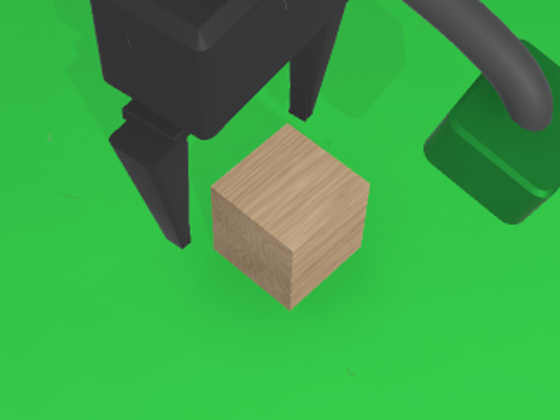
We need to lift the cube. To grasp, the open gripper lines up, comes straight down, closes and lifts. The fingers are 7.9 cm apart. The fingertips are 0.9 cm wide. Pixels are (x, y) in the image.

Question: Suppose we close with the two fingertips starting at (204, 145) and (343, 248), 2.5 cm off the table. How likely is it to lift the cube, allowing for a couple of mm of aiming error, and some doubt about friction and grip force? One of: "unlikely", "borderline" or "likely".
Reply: likely
